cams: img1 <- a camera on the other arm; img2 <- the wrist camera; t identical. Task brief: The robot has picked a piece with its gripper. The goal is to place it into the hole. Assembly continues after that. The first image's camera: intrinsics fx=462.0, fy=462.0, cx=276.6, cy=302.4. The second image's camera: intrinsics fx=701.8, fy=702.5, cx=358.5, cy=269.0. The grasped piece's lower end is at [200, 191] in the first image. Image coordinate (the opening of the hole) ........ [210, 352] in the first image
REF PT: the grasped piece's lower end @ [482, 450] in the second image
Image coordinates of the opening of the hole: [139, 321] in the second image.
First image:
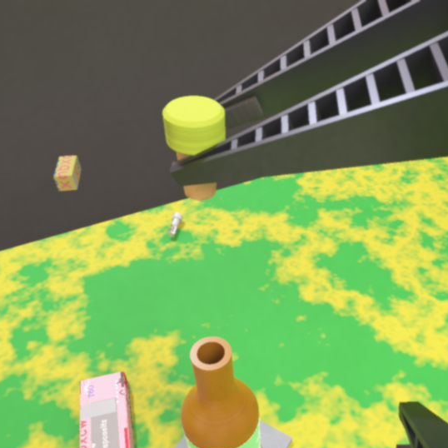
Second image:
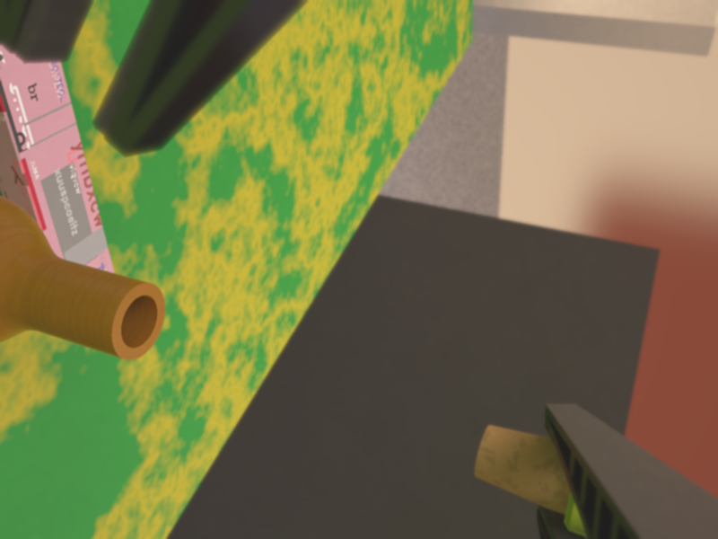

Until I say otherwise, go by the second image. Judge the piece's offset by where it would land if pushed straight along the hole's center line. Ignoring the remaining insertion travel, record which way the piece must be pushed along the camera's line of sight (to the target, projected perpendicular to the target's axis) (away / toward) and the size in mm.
Away, 1.8 mm
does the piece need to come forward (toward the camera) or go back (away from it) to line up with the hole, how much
back, 1.8 mm
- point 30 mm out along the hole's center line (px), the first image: [203, 306]
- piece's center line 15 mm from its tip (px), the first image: [196, 146]
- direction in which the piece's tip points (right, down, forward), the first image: [-0.05, 0.66, 0.75]
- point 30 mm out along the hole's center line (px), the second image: [256, 356]
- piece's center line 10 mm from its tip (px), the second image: [538, 468]
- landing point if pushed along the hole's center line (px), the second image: [128, 339]
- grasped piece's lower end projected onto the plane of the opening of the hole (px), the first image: [220, 347]
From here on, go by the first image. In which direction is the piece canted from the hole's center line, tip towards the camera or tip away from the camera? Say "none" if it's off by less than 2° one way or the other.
none
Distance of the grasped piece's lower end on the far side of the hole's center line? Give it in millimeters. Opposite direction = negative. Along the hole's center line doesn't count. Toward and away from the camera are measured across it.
2.1
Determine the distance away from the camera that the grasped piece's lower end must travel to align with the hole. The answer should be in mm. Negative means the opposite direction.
-2.1
